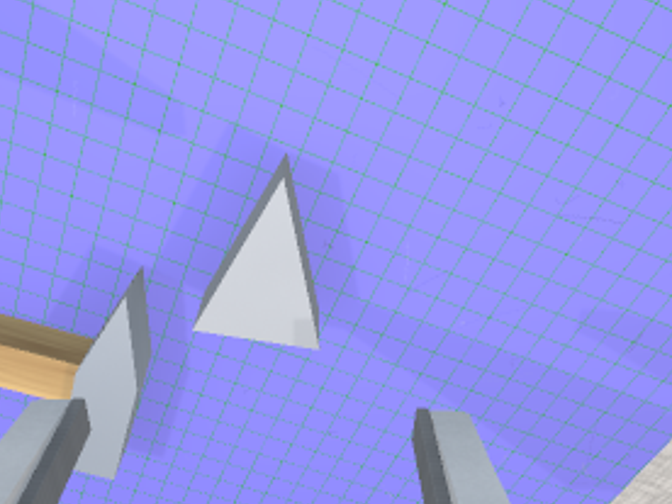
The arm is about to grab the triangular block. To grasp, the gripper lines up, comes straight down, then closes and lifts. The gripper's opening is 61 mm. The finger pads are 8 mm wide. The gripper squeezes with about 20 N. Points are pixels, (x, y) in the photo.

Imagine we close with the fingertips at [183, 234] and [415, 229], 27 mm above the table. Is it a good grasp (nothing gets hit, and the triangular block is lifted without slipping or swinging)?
No
